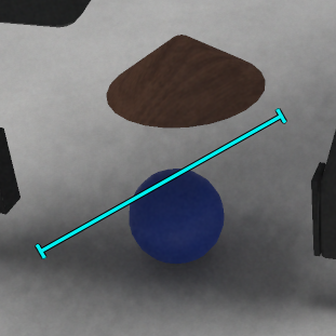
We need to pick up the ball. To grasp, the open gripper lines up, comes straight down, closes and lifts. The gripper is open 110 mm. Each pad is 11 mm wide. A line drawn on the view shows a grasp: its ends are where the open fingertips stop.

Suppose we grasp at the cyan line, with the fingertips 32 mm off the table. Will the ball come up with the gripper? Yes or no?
No
